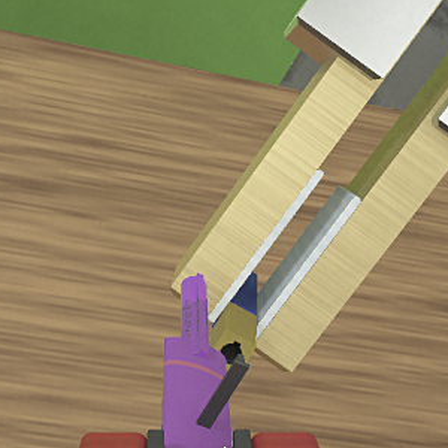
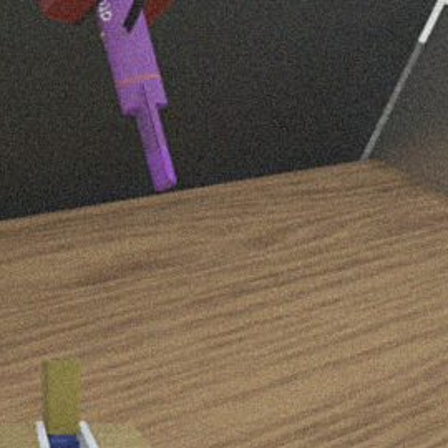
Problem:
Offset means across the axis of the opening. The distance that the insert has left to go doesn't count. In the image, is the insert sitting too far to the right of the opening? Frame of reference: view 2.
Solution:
Yes
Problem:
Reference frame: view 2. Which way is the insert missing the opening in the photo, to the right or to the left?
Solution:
It's missing it to the right.
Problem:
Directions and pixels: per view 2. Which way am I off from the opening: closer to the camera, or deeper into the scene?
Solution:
Closer to the camera.
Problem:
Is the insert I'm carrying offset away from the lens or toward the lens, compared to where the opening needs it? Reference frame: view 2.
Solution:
It's offset toward the lens.
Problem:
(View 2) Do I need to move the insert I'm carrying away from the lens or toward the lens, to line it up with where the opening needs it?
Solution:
I need to move it away from the lens.
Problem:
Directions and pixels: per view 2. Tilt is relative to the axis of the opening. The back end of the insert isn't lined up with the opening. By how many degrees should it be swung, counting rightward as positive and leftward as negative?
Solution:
+15°
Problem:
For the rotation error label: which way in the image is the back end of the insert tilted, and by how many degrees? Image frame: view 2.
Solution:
Left, 15°
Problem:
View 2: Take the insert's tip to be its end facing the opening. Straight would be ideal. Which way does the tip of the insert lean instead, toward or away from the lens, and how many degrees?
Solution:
Toward the lens, 8°
